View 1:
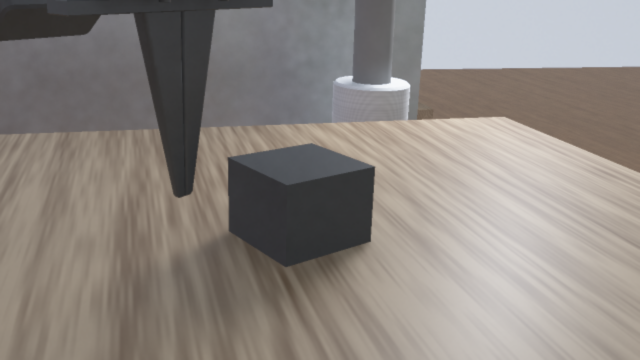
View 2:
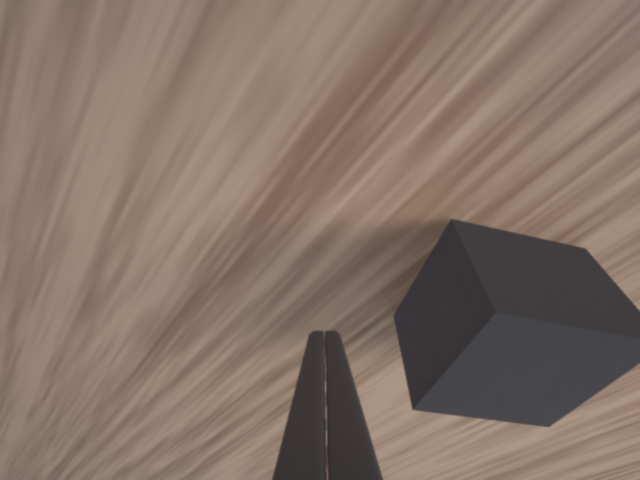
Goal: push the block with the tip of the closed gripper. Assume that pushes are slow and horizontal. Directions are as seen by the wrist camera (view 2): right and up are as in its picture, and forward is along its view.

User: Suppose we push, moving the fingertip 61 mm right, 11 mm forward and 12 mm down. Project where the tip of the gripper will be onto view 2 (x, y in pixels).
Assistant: (499, 361)

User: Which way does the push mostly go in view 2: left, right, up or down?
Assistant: right

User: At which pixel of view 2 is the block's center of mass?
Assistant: (501, 326)

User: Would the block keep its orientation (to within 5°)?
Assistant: Yes

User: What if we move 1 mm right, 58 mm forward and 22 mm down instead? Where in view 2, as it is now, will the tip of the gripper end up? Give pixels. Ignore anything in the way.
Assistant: (325, 349)

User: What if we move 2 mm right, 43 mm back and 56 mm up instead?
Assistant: (338, 107)

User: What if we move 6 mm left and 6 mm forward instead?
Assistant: (306, 330)

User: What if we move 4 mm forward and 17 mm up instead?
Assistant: (324, 279)

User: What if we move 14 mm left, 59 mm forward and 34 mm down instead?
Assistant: (294, 374)

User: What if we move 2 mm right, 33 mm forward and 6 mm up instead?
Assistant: (328, 298)
